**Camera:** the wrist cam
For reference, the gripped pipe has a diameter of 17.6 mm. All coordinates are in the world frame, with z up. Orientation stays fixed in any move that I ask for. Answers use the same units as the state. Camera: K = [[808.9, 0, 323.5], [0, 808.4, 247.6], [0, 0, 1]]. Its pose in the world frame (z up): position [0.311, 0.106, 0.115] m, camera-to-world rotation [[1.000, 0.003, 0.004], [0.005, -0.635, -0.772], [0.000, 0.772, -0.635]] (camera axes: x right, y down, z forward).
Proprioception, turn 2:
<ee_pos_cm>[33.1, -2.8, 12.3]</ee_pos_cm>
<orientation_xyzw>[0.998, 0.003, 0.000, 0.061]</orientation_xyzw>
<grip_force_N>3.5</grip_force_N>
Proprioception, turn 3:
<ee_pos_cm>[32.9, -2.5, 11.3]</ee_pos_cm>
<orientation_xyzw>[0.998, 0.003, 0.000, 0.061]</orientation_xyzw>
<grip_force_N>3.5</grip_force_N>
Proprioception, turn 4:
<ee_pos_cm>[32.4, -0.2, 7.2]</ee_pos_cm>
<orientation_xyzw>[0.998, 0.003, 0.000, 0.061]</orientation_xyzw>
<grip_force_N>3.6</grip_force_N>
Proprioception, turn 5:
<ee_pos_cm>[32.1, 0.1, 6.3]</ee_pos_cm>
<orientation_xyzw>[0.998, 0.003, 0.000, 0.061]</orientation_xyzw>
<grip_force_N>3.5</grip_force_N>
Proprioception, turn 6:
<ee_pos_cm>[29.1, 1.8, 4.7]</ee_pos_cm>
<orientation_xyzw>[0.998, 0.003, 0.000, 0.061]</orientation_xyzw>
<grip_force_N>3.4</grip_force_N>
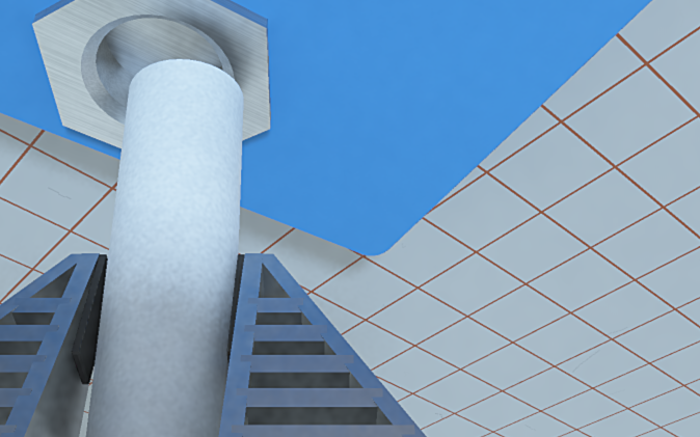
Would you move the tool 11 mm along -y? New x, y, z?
[29.1, 0.7, 4.7]
